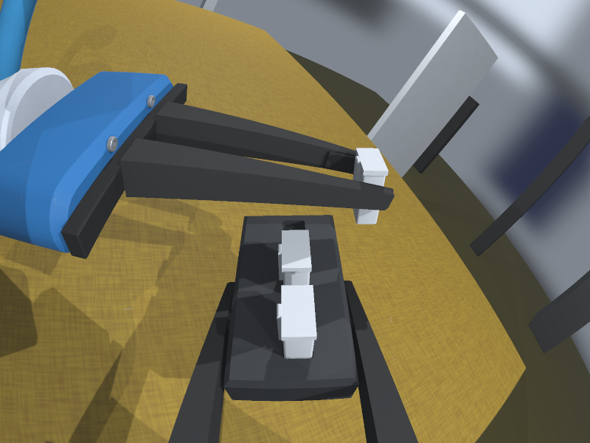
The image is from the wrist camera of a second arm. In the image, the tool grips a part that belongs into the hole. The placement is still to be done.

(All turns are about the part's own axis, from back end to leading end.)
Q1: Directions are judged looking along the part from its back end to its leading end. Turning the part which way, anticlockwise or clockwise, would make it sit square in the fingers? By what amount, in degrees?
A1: 0.0°
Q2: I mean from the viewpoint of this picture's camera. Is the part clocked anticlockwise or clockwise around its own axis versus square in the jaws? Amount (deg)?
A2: 0.0°
